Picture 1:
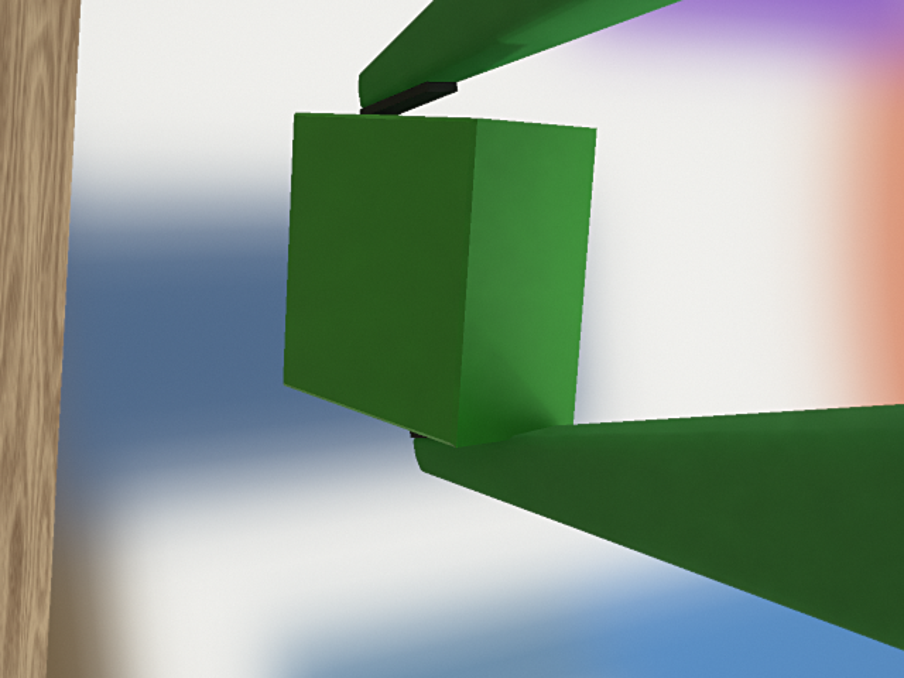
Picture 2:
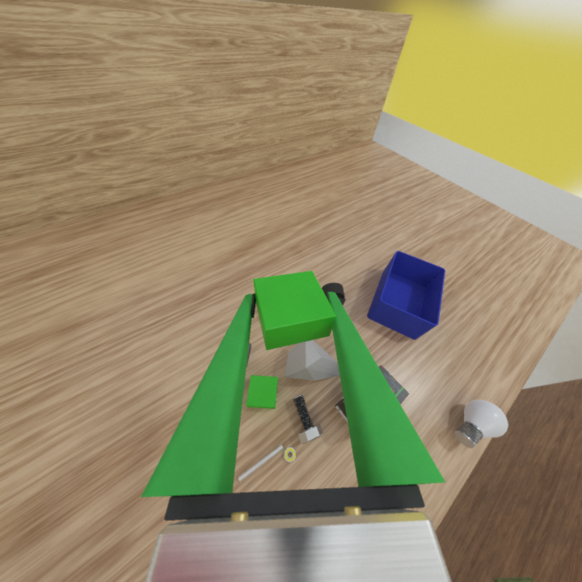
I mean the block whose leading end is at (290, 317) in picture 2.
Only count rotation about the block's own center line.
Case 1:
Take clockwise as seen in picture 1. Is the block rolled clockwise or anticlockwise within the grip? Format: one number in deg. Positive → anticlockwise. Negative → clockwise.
-14
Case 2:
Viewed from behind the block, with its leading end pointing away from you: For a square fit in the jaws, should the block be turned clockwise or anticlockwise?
Clockwise
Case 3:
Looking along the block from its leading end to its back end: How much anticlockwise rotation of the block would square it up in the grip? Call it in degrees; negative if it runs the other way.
+14
